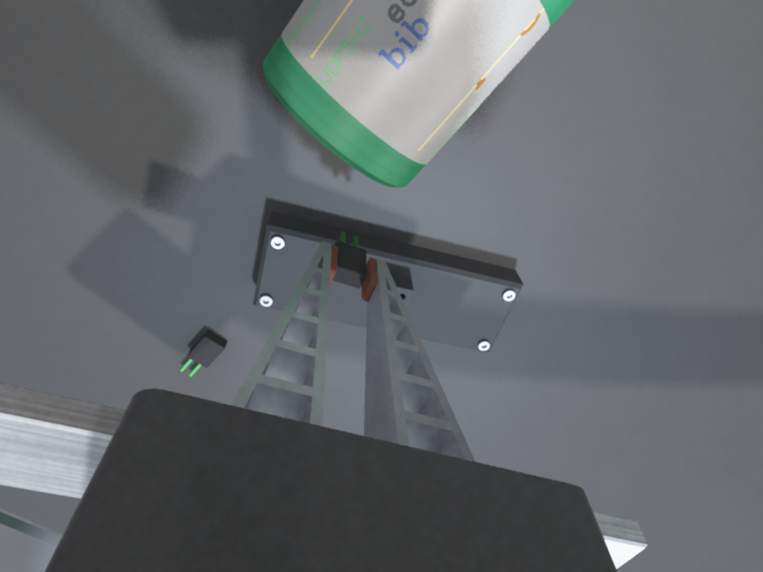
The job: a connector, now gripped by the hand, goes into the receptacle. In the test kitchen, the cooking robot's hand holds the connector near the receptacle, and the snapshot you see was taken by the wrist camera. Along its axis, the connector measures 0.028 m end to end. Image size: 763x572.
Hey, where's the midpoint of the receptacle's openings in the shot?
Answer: [396, 295]

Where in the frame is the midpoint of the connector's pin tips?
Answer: [349, 235]

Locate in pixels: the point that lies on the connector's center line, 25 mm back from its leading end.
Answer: [347, 272]

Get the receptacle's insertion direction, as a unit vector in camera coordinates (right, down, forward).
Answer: [-0.05, -0.52, 0.85]

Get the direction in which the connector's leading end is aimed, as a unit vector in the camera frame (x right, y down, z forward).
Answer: [-0.04, -0.57, 0.82]

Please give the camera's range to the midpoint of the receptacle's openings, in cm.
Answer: 20.0 cm

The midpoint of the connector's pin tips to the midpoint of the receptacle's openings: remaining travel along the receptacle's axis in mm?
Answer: 2 mm

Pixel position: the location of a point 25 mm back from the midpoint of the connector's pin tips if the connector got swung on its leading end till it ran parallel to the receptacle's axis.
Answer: [348, 268]

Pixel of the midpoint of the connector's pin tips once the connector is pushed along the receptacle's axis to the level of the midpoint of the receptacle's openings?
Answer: [349, 233]

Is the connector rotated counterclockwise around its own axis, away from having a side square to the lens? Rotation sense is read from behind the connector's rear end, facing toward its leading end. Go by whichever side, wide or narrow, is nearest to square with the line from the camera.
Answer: No

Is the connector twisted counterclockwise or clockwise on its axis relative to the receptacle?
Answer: Clockwise

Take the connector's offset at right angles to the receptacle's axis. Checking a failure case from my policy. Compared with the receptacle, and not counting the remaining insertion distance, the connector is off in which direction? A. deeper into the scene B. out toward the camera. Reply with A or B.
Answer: B

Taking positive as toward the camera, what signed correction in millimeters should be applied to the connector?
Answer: -29 mm

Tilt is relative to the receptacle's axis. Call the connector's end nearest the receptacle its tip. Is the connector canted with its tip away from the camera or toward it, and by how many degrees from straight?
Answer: Tip toward the camera, 3°

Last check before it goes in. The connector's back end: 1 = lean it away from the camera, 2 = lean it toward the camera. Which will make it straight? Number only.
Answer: 2
